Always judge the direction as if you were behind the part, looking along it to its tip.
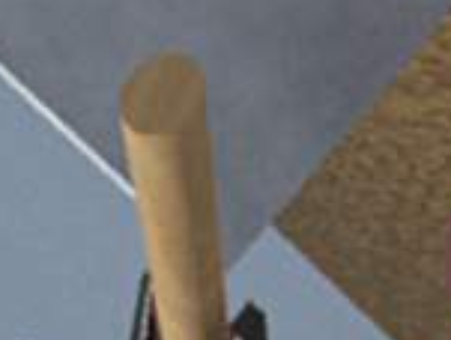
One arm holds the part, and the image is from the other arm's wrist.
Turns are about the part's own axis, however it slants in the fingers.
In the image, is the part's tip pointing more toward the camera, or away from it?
toward
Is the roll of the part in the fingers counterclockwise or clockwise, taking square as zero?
clockwise
